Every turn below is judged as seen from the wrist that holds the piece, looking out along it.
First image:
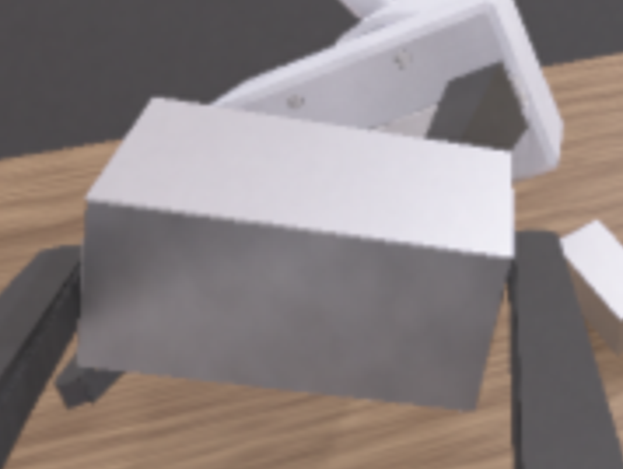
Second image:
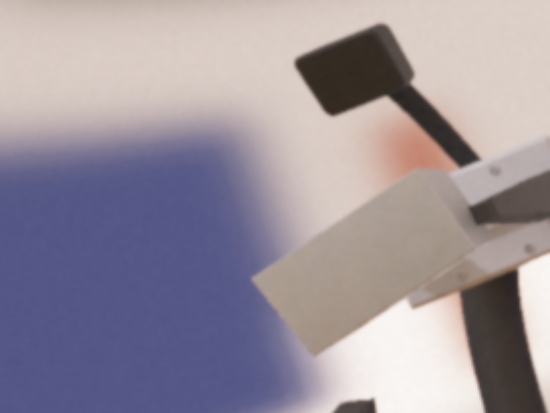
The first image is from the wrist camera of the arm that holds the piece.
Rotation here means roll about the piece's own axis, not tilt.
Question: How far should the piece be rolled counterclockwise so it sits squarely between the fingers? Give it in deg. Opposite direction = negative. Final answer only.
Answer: 12
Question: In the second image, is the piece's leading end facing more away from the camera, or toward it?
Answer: toward
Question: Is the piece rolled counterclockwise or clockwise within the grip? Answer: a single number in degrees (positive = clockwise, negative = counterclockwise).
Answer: 12
